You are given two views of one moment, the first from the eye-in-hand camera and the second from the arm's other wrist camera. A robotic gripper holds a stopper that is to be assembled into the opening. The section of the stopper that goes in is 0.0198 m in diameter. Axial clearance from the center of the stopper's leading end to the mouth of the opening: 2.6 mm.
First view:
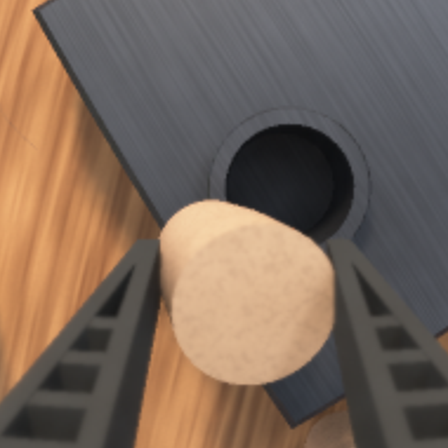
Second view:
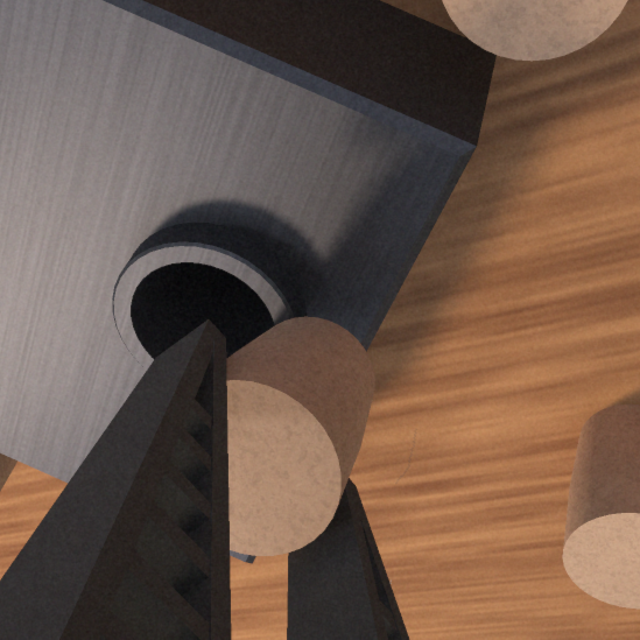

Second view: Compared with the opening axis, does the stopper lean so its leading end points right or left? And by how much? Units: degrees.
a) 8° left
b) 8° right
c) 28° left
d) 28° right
b
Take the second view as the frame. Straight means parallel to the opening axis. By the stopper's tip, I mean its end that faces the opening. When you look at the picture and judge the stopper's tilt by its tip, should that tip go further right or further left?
The tip should go further left.
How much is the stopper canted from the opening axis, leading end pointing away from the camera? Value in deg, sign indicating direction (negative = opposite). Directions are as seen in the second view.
15
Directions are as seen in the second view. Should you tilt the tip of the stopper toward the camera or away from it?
toward
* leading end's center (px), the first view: (209, 253)
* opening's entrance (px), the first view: (290, 188)
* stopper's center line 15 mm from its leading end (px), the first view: (232, 279)
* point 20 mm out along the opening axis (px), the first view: (299, 191)
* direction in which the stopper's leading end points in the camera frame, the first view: [-0.26, -0.03, 0.96]
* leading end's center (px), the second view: (312, 377)
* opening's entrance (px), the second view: (202, 327)
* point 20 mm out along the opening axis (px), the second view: (151, 423)
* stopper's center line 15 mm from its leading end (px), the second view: (279, 423)
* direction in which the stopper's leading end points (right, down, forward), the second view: [0.30, -0.30, 0.90]
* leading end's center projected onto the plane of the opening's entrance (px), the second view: (316, 365)
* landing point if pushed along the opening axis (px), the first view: (210, 251)
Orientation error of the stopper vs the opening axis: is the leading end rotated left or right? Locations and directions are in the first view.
left
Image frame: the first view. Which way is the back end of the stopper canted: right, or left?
It's canted right.
